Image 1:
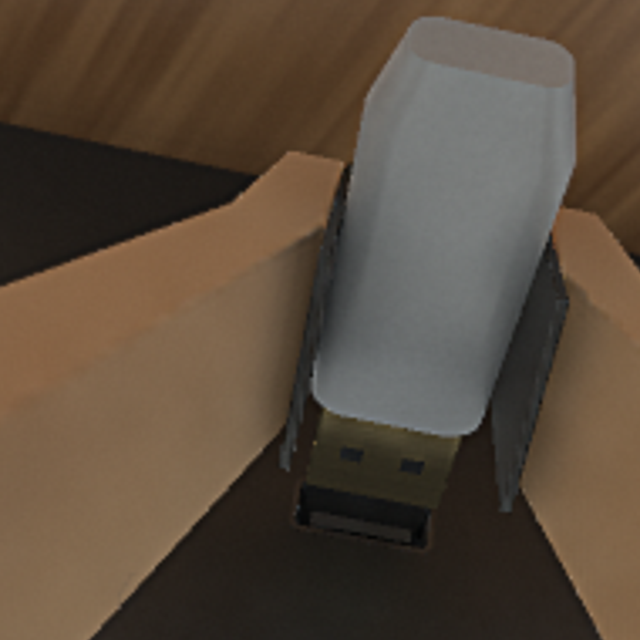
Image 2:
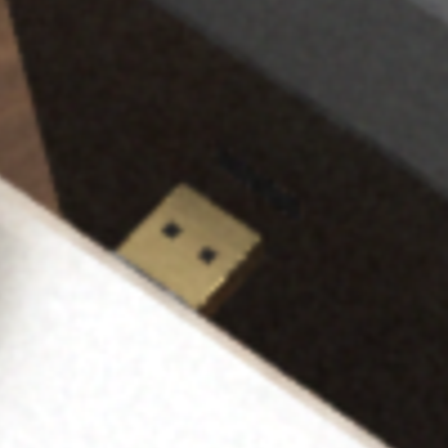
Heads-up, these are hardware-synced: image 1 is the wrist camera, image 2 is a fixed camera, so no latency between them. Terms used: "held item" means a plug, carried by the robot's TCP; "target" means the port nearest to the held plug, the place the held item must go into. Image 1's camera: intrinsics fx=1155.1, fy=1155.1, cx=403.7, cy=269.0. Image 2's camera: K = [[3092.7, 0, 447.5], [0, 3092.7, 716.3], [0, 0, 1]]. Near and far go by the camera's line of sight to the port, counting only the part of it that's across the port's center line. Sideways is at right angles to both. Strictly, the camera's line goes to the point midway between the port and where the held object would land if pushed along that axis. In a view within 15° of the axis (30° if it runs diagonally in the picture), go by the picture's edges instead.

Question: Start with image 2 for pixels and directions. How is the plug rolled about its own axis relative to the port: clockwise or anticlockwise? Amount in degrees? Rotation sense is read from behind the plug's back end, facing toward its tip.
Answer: 0.0 degrees
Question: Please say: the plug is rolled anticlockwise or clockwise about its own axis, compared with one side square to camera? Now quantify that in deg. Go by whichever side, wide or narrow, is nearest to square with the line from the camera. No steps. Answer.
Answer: 24.9 degrees anticlockwise
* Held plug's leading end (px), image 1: (374, 477)
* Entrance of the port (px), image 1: (363, 514)
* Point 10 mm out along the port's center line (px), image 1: (380, 450)
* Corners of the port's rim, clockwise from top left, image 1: (302, 479), (431, 504), (426, 550), (293, 524)
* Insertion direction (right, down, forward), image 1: [-0.18, 0.70, 0.69]
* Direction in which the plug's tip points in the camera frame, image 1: [-0.18, 0.70, 0.69]
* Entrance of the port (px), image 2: (258, 183)
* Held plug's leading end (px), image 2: (224, 219)
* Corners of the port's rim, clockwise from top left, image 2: (214, 142), (299, 200), (302, 224), (218, 166)
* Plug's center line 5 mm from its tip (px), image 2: (195, 249)
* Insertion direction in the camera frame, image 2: [0.62, -0.73, 0.29]
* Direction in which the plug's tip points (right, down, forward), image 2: [0.62, -0.73, 0.29]
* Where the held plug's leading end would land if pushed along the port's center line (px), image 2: (257, 182)
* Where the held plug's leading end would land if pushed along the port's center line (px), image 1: (364, 514)
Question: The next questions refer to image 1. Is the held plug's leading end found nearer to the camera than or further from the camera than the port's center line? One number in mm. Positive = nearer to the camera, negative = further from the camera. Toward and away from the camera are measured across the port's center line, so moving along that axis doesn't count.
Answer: 0.0
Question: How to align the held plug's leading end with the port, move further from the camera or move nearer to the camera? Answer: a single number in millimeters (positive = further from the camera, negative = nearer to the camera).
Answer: 0.0
